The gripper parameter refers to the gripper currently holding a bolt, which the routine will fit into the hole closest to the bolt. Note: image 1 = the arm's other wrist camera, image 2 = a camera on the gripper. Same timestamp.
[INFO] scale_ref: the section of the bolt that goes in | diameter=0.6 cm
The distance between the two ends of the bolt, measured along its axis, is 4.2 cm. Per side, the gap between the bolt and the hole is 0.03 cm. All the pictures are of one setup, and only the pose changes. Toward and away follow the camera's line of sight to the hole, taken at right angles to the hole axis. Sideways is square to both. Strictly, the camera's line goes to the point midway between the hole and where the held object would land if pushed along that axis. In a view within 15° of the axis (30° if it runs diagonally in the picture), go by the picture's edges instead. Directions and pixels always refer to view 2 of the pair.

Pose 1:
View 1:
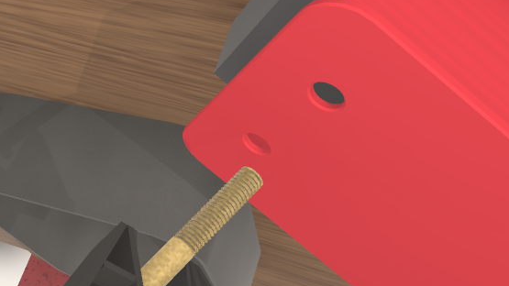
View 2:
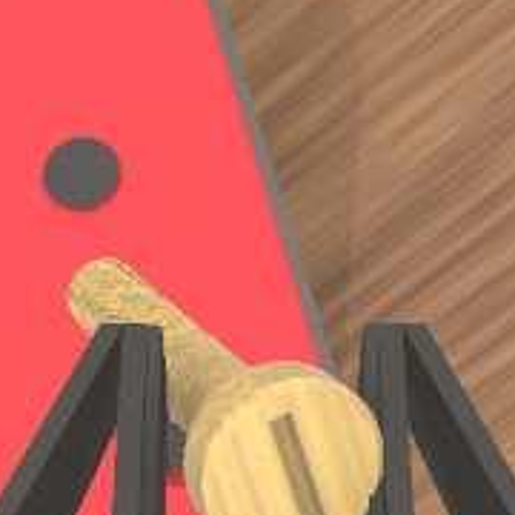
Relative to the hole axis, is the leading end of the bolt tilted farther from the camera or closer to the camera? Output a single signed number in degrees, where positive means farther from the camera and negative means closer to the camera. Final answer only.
1
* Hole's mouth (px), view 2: [83, 176]
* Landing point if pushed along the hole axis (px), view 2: [84, 252]
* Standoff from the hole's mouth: 10.6 mm

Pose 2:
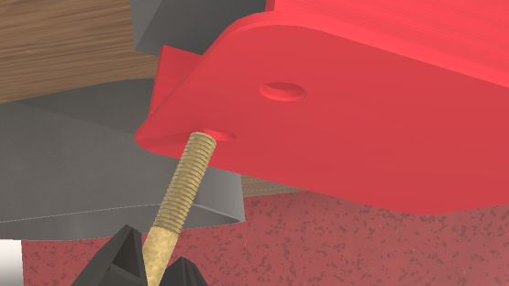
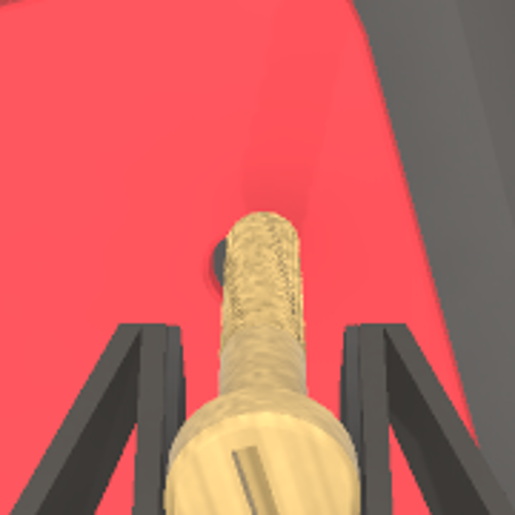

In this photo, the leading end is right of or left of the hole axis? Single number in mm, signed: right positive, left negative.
1.6
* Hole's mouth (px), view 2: [246, 273]
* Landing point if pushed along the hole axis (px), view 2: [265, 241]
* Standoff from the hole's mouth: 0.8 mm
